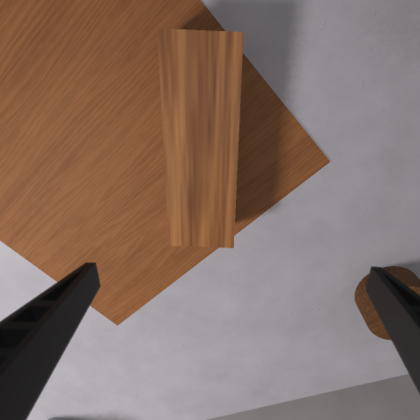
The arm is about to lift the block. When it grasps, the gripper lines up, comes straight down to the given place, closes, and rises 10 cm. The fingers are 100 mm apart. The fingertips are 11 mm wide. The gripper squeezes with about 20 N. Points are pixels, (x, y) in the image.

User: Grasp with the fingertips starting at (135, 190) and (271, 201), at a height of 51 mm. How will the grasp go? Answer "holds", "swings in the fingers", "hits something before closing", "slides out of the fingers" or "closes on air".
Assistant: closes on air
